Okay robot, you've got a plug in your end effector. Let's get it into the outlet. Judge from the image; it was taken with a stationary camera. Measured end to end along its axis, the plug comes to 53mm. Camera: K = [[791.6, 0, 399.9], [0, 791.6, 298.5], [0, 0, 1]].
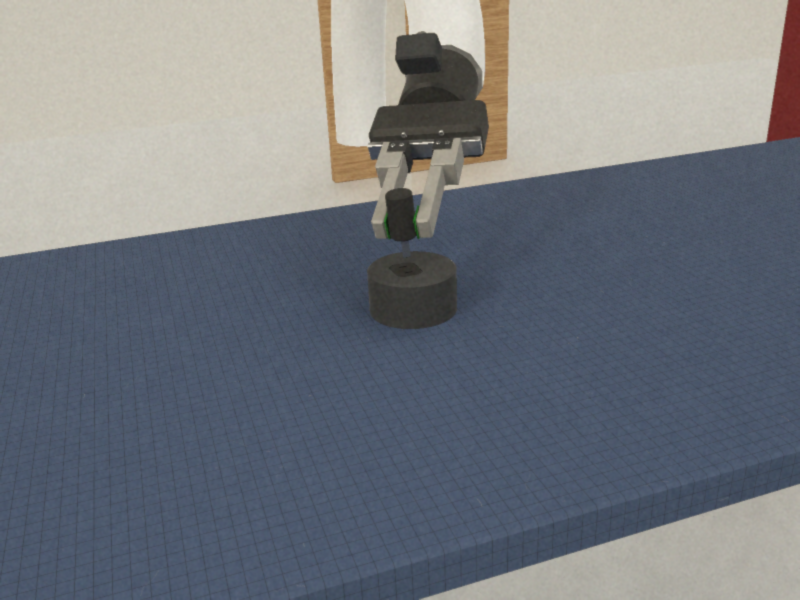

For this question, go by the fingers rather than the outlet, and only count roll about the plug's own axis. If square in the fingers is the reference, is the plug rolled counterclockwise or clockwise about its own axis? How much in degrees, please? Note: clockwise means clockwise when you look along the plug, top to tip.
17 degrees counterclockwise
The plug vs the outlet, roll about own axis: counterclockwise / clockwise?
clockwise
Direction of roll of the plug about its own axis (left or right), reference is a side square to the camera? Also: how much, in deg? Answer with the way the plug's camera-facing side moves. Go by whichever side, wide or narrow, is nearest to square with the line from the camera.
0 degrees
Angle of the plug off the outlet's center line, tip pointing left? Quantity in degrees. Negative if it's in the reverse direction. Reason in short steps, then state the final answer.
Tip at [406, 254]
50 mm back along its center line: [398, 196]
If it were straight, that would be at [403, 195]
The difference has a component of 5.1 px left
At about 1.27 px/mm, that's 5.1 / 1.27 = 4.0 mm
Its top leans asin(4.0 / 50) = 5° that way, so its tip points right
Final answer: -5
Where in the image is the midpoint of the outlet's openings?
[405, 269]
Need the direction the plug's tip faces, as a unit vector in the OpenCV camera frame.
[0.12, 0.88, 0.45]
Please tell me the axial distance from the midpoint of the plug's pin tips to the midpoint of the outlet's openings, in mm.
13.1
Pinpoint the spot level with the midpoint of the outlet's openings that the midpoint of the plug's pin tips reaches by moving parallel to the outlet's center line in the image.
[407, 268]
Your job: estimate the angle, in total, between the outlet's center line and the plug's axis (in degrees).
5
